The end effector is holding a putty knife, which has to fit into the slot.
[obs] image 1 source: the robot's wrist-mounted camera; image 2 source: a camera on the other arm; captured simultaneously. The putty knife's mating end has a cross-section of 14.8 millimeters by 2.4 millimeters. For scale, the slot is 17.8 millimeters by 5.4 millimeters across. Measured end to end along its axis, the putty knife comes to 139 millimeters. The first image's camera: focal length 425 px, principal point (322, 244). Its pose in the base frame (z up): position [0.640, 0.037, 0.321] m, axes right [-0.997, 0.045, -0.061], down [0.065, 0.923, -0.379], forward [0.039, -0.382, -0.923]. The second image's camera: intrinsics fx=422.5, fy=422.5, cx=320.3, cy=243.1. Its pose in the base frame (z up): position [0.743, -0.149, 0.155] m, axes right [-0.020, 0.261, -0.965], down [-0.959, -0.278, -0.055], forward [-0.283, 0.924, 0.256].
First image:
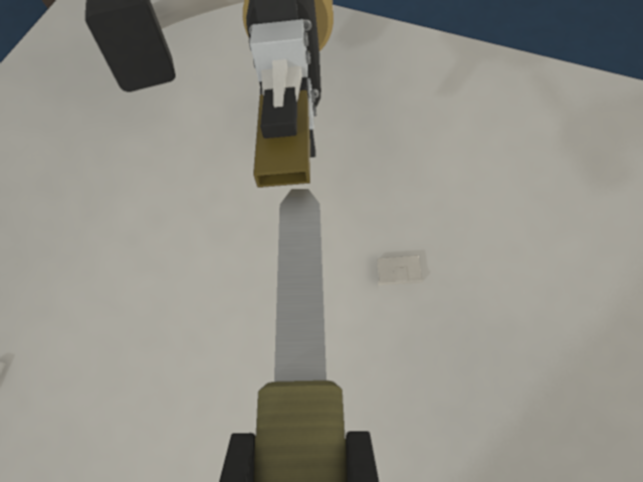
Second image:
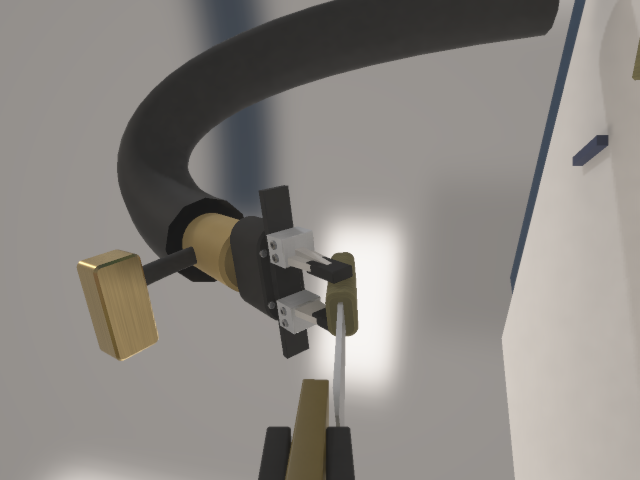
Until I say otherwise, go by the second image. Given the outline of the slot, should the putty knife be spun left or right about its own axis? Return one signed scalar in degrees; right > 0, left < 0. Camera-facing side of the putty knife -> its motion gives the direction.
+6
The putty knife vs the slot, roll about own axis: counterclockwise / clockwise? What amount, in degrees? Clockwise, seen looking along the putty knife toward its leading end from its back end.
clockwise, 6°
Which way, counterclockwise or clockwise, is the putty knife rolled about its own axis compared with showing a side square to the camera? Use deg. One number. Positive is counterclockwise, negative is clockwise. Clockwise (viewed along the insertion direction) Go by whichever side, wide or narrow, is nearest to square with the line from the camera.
-7
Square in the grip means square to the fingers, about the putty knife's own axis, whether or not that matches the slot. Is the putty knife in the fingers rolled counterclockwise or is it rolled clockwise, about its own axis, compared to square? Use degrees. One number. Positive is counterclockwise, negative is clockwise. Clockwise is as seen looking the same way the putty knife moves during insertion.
0
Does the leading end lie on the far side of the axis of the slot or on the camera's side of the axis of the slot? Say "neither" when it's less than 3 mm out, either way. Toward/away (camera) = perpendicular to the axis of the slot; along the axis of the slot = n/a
far side
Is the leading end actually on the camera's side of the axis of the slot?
no
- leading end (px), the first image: (299, 189)
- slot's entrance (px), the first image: (282, 178)
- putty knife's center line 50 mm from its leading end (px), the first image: (300, 309)
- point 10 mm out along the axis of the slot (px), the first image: (281, 199)
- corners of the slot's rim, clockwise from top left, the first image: (256, 175), (305, 171), (307, 181), (259, 185)
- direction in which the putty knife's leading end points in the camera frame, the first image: [-0.03, -0.83, 0.56]
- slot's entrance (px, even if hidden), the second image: (315, 408)
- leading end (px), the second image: (337, 424)
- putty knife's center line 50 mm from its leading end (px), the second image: (340, 341)
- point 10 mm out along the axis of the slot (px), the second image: (318, 388)
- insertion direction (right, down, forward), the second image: [-0.06, 0.28, -0.96]
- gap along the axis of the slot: 0 mm
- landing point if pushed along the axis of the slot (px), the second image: (337, 424)
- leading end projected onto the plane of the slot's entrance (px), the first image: (299, 189)
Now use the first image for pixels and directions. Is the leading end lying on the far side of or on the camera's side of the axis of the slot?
far side
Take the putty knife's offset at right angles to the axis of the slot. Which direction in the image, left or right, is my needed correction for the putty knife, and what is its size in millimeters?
Left, 7 mm
